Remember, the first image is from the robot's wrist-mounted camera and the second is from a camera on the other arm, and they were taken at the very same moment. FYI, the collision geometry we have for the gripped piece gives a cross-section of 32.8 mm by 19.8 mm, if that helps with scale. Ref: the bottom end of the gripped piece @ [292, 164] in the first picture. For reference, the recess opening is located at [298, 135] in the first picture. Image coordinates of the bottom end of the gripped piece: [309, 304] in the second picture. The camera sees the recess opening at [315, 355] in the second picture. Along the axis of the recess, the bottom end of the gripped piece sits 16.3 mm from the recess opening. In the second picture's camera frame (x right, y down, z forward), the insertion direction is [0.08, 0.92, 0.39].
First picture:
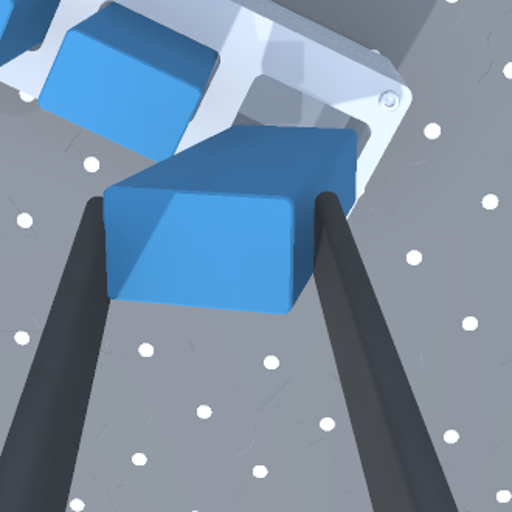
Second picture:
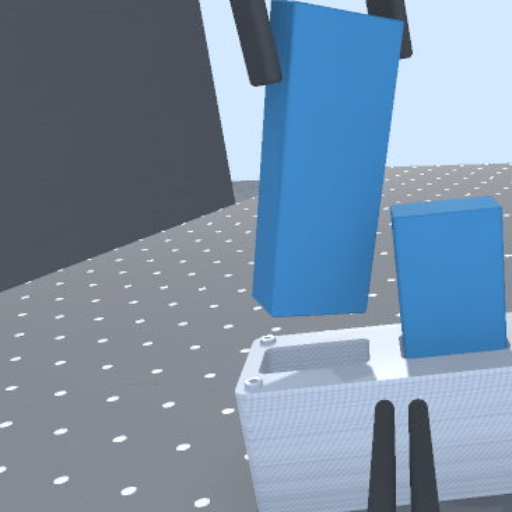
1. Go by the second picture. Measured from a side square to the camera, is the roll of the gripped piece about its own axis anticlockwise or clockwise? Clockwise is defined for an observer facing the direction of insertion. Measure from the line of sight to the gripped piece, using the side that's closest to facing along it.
anticlockwise

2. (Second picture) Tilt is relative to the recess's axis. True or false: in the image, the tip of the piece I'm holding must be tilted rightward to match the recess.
True

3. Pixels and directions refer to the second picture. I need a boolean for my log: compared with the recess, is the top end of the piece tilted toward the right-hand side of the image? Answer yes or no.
yes

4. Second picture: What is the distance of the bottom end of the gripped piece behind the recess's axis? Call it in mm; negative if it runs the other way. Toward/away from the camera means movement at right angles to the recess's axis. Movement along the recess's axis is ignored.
+4

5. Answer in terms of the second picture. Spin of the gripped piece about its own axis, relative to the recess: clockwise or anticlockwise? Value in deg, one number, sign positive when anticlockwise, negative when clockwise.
+26

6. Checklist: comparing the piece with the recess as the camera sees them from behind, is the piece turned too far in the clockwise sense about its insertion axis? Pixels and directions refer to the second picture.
No
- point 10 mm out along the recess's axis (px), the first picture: [299, 144]
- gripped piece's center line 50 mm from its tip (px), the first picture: [247, 204]
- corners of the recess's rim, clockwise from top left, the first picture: [258, 70], [375, 127], [337, 197], [222, 142]
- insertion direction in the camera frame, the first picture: [0.05, -0.26, 0.96]
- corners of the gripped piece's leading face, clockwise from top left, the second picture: [252, 296], [341, 293], [366, 312], [272, 317]
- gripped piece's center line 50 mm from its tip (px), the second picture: [324, 146]
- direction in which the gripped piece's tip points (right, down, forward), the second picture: [-0.15, 0.91, 0.39]
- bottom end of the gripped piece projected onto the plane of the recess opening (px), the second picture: [316, 350]
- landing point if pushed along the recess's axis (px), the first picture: [292, 147]
